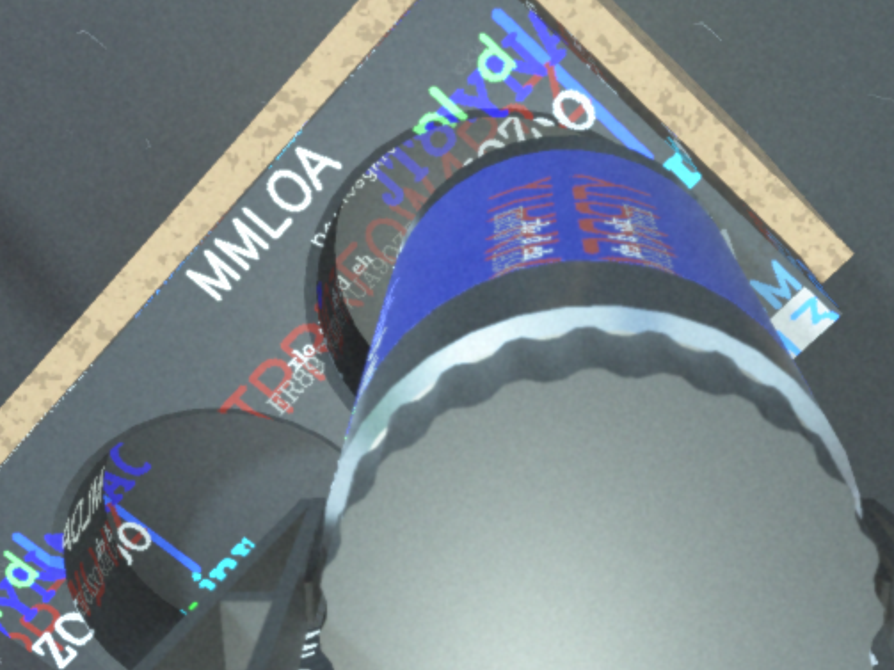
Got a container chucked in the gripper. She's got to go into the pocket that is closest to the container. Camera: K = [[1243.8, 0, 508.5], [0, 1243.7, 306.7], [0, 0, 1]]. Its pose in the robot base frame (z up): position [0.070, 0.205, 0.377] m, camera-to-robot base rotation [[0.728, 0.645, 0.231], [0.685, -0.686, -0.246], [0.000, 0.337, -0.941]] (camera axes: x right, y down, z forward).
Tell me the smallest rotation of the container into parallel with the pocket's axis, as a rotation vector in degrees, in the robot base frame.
[0, 0, 0]
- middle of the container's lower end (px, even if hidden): (561, 300)
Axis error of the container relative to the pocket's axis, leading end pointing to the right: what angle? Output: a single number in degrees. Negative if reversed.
0
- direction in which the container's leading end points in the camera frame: [0.00, -0.34, 0.94]
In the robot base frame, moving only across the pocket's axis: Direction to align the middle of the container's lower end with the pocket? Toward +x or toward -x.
-x
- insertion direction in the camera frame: [0.00, -0.34, 0.94]
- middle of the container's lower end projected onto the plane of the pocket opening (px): (561, 300)
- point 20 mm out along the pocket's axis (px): (499, 341)
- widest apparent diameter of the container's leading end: 317 px
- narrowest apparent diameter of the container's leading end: 297 px
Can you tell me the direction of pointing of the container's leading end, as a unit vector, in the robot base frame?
[0.00, 0.00, -1.00]
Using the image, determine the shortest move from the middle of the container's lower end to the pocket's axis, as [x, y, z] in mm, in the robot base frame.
[-8.0, -8.3, 0.0]
